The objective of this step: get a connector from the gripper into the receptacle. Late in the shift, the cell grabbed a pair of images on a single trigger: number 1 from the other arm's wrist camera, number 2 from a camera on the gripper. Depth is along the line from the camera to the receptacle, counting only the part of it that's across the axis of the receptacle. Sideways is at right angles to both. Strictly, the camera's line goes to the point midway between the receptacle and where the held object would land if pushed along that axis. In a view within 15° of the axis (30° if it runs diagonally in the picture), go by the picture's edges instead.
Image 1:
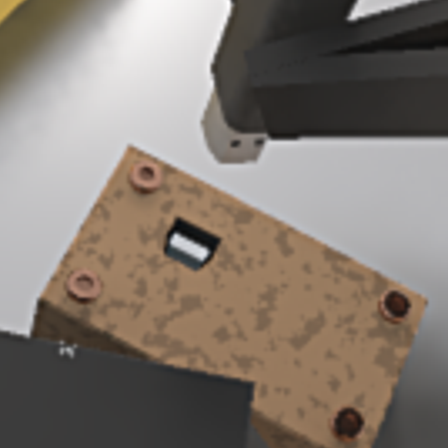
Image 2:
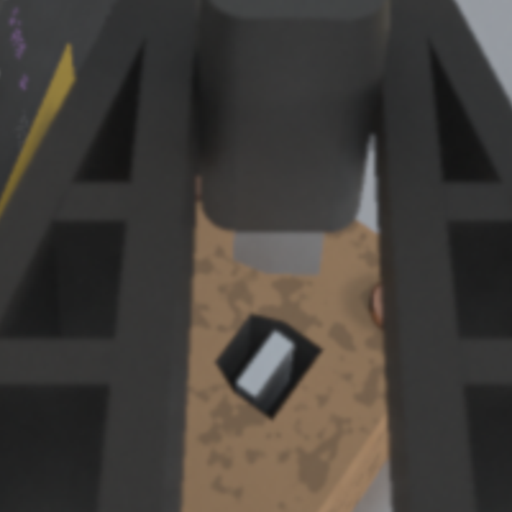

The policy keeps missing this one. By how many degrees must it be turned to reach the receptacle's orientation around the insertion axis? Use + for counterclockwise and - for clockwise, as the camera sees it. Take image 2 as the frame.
-36°
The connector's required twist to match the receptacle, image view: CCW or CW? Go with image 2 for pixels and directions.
CW
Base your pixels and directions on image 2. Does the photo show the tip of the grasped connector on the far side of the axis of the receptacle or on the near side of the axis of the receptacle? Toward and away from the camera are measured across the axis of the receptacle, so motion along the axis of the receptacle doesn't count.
far side
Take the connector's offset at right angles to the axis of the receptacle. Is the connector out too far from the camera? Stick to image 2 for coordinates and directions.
Yes
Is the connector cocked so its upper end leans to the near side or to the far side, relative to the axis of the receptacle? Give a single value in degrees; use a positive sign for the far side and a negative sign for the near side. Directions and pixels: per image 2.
0
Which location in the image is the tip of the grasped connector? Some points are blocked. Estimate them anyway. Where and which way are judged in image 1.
x=231, y=142
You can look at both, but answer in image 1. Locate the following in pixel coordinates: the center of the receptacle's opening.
x=190, y=245
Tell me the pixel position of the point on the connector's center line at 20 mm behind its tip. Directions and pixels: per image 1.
x=267, y=60
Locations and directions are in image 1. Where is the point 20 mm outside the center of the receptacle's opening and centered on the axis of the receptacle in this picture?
x=217, y=185
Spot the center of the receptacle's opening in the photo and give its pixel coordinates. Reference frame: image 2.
x=265, y=360
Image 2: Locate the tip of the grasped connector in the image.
x=276, y=230
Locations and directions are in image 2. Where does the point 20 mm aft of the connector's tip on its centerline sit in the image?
x=283, y=132
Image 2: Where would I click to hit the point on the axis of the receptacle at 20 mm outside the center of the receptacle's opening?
x=270, y=287
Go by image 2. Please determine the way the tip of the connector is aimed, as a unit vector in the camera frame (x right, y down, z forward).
[-0.03, 0.58, 0.81]
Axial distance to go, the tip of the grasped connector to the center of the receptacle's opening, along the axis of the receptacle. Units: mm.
32.1 mm
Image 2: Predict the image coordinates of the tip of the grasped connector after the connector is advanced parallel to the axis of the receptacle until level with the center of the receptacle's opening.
x=266, y=354
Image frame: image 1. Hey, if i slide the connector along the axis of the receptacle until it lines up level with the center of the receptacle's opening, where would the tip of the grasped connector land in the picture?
x=186, y=244
